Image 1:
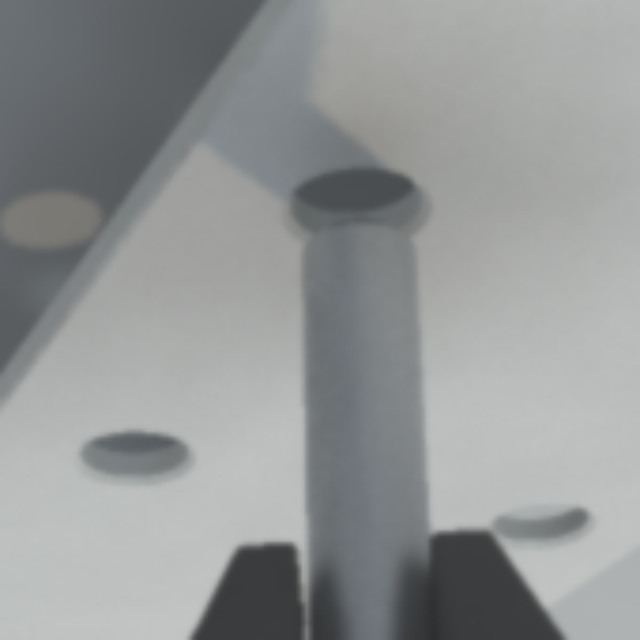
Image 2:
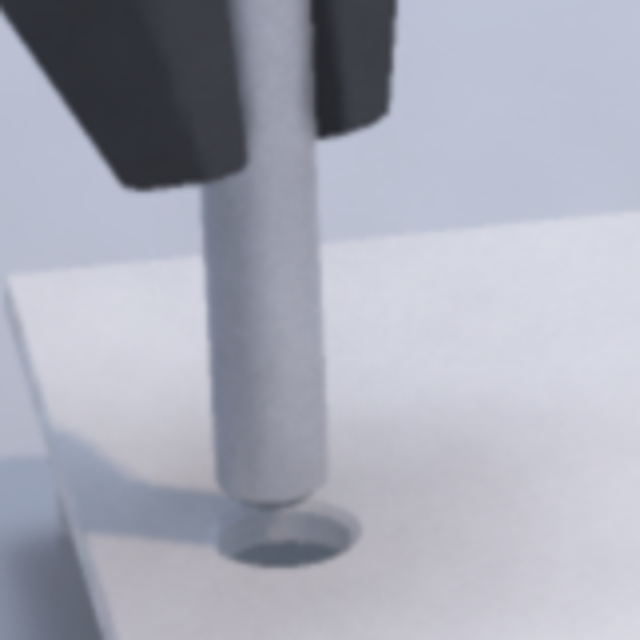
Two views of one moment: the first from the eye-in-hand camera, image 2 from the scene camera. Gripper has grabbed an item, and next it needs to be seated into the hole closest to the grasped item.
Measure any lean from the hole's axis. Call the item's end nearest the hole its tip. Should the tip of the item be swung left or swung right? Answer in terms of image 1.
It should be swung left.
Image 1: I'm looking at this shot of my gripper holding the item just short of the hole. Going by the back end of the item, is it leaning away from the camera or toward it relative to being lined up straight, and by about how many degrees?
Away from the camera, 2°
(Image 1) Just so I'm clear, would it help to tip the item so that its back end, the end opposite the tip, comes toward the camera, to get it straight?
Yes
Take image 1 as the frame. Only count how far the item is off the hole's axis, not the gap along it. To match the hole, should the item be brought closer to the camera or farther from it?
Farther
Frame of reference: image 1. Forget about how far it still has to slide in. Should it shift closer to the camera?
No
